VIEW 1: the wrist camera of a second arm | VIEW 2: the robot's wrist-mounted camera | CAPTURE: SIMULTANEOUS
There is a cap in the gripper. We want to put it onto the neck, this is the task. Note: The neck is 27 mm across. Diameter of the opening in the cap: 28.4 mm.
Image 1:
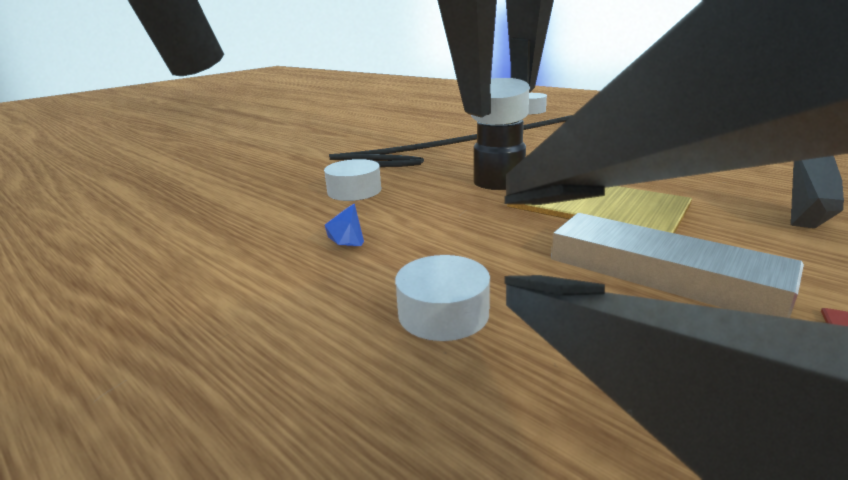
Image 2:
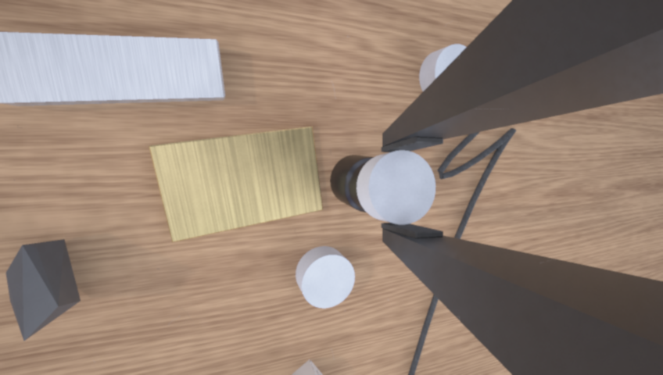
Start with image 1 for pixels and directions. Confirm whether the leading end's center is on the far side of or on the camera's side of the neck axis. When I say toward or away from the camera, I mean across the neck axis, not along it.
Camera's side
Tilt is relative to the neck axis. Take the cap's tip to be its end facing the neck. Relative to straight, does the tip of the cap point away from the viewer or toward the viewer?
away
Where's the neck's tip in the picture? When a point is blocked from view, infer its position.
[500, 120]
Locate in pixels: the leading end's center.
[499, 113]
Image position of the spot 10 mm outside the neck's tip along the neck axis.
[500, 103]
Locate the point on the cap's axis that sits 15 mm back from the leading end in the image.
[499, 87]
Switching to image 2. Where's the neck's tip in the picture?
[384, 189]
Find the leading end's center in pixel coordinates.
[387, 187]
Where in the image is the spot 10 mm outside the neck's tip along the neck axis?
[395, 193]
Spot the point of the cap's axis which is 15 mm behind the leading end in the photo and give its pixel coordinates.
[403, 187]
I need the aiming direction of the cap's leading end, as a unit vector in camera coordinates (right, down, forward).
[-0.26, 0.00, 0.96]
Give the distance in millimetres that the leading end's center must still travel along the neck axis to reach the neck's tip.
4.6 mm
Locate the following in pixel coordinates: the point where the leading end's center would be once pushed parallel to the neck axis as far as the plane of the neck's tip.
[383, 186]
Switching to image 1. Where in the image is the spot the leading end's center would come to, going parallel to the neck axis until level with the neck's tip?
[499, 121]
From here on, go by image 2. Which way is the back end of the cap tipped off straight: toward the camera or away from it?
The back end is tipped toward the camera.
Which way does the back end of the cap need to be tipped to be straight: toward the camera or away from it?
The back end needs to be tipped away from the camera.
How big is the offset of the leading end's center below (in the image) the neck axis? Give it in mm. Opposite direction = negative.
-1.6
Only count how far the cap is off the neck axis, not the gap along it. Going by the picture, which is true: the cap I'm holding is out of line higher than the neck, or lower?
higher
